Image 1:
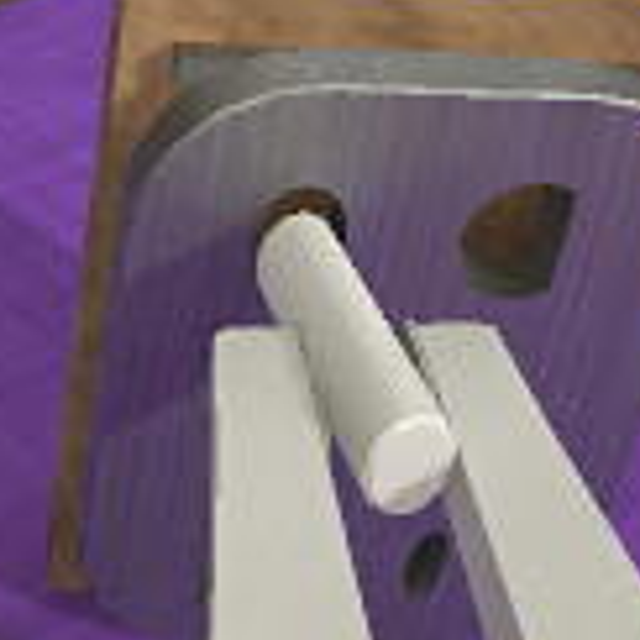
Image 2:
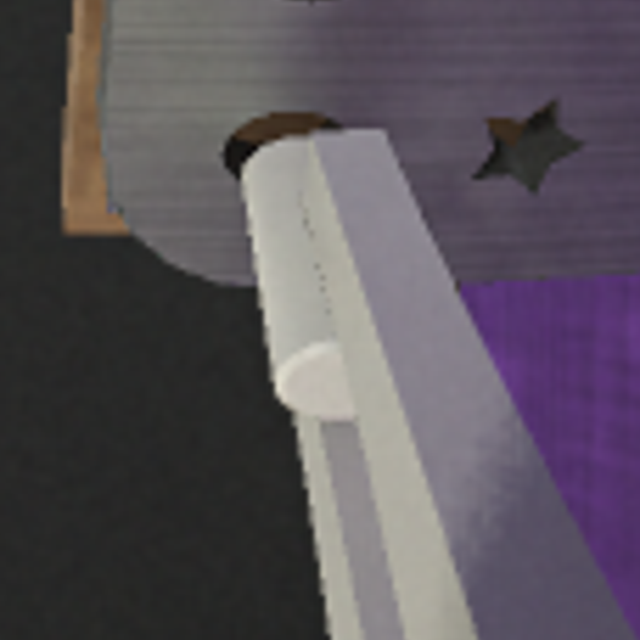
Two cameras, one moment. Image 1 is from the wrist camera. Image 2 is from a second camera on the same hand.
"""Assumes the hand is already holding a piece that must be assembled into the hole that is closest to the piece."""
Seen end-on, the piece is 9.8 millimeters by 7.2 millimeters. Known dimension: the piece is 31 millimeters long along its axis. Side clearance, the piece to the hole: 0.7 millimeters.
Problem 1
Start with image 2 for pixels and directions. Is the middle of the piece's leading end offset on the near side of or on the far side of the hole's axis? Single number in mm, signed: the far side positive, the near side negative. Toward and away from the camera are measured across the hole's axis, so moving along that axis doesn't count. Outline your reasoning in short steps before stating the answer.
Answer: Image 2: tip at [299, 170], hole at [287, 152]
Image 1: tip at [294, 256], hole at [300, 238]
Let g be the gap along the axis, d the offset away from image 2's camera, and s the offset to the right in image 2
s ≈ 0.5 mm
In image 2 it looks 1.8 mm out along the axis: 0.61 g + 0.79 d = 1.8
In image 1 it looks -0.9 mm across the axis (right is positive): -1.0 d - 0.04 s = -0.9
Solving: g = 1.8 mm, d = 0.9 mm
Answer: 0.9
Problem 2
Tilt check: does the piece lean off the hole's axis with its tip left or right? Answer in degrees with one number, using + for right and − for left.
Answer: 1
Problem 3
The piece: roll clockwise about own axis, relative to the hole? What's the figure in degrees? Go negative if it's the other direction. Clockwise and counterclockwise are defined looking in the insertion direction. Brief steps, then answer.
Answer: Across its tip, its midline runs from [249, 171] to [349, 169]
Matched to the hole, that would run from [249, 169] to [348, 172]
So it's rolled about 3° counterclockwise
Answer: -3
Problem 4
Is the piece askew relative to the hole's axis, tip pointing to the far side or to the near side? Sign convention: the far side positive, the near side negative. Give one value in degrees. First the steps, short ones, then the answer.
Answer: Tip at [299, 170]
30 mm back along its center line: [344, 376]
If it were straight, that would be at [366, 417]
The difference has a component of 41.5 px to the near side
At about 9.63 px/mm, that's 41.5 / 9.63 = 4.3 mm
Its rear end leans asin(4.3 / 30) = 8° that way, so its tip points to the far side
Answer: 8
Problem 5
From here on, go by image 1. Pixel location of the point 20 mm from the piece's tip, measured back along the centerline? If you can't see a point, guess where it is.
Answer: [365, 386]
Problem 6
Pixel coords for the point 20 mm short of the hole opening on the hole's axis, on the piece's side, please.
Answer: [337, 379]
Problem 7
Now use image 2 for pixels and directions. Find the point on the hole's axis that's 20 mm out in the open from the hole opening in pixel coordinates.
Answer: [328, 303]
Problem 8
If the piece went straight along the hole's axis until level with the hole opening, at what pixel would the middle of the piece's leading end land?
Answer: [295, 158]
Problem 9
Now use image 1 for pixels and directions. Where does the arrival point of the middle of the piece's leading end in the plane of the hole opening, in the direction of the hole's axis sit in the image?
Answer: [291, 245]
